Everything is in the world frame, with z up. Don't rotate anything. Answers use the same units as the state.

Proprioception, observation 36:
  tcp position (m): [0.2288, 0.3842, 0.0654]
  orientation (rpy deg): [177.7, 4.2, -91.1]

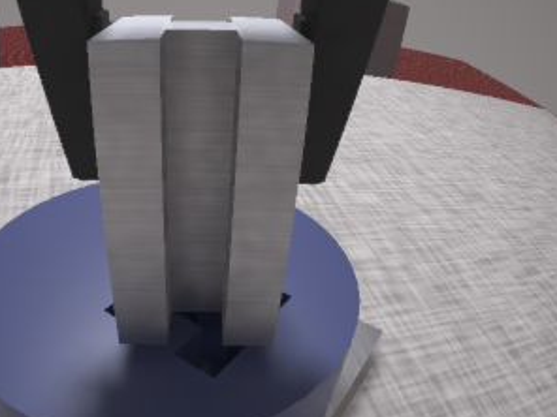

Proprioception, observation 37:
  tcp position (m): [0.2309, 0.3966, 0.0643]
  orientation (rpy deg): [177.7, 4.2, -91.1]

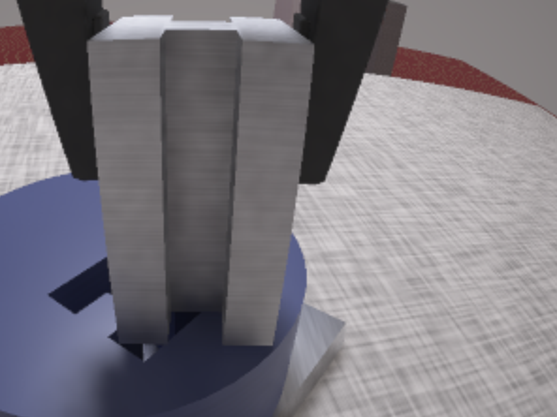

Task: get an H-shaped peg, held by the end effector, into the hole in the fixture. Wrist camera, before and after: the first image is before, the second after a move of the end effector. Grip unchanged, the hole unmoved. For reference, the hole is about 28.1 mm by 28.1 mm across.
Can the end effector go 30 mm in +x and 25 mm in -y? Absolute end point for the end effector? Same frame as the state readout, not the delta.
[0.2609, 0.3716, 0.0643]
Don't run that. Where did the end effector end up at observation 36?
[0.2288, 0.3842, 0.0654]
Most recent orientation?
[177.7, 4.2, -91.1]
